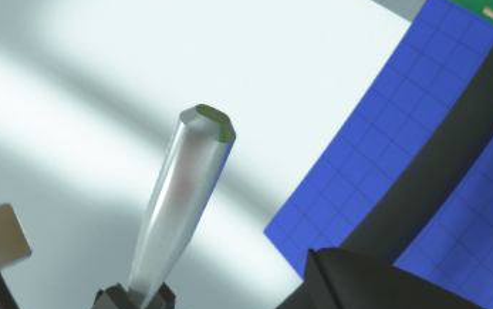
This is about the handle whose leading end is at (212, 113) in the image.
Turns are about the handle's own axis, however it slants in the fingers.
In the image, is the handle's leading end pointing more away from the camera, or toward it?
Toward
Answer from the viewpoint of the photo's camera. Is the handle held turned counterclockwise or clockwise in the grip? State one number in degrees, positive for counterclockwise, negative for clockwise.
+27
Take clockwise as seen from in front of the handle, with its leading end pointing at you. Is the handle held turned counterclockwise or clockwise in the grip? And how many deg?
27 deg counterclockwise
